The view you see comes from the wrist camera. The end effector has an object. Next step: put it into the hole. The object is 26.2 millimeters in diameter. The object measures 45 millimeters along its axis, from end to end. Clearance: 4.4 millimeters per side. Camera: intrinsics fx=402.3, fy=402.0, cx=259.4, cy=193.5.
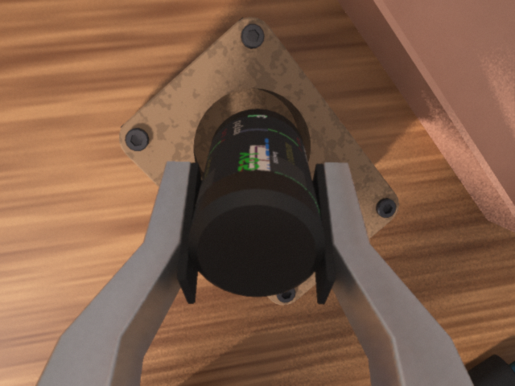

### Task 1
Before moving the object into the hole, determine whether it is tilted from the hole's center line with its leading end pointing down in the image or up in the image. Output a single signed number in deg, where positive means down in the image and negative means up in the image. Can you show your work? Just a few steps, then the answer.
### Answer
Leading end at [257, 150]
30 mm back along its center line: [256, 209]
If it were straight, that would be at [278, 172]
The difference has a component of 37.9 px down in the image
At about 4.47 px/mm, that's 37.9 / 4.47 = 8.5 mm
Its rear end leans asin(8.5 / 30) = 16° that way, so its leading end points up in the image
=> -16
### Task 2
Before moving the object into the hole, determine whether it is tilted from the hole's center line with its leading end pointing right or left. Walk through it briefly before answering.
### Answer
Leading end at [257, 150]
30 mm back along its center line: [256, 209]
If it were straight, that would be at [278, 172]
The difference has a component of 20.3 px left
At about 4.55 px/mm, that's 20.3 / 4.55 = 4.5 mm
Its rear end leans asin(4.5 / 30) = 9° that way, so its leading end points right
=> Right
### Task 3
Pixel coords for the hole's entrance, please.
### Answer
[253, 149]
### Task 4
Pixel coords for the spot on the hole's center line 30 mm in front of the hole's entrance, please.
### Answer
[272, 169]
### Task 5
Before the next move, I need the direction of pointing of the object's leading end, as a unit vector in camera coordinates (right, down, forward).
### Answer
[0.00, -0.52, 0.85]
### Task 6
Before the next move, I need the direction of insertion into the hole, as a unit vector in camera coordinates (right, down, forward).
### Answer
[-0.16, -0.25, 0.95]
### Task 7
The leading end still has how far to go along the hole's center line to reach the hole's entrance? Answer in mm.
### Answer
Can't tell exactly when looking along the axis: probably 0 to 9 mm. A look from the side would help.
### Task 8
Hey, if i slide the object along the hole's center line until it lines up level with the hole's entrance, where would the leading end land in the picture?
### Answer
[254, 148]
